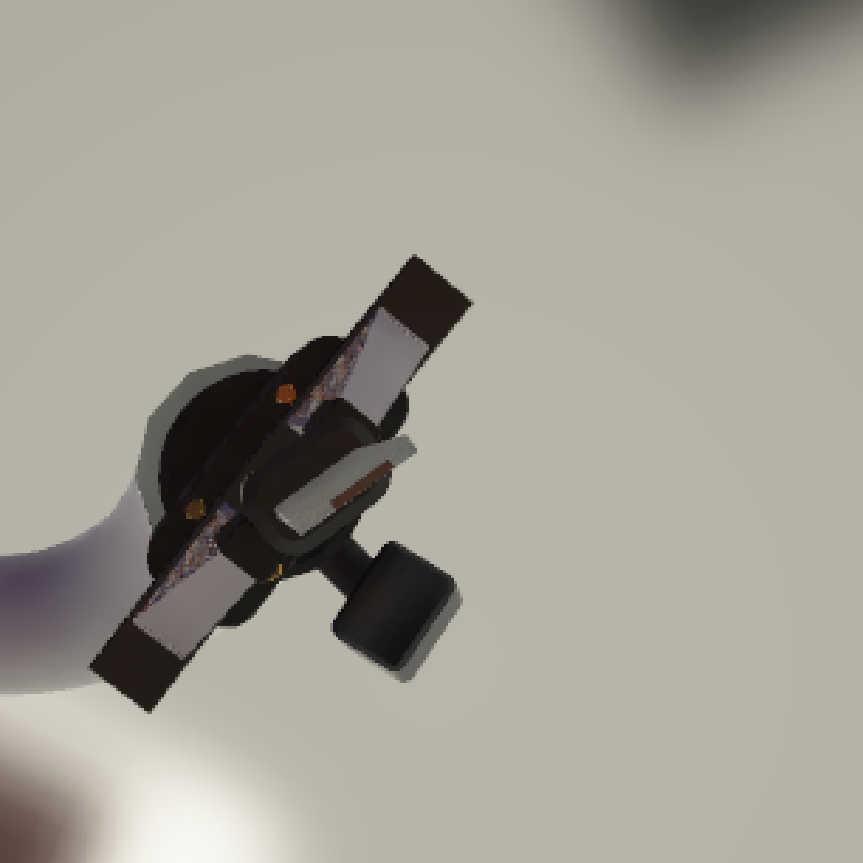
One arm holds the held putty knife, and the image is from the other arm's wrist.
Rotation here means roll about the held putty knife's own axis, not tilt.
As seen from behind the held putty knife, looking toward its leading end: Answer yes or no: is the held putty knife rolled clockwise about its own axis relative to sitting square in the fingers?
No
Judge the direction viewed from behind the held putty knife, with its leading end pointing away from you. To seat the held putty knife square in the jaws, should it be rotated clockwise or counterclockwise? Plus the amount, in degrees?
Clockwise, 15.8°
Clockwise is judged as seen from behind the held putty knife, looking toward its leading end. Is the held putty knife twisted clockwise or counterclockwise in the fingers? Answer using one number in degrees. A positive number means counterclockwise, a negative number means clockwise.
15.8
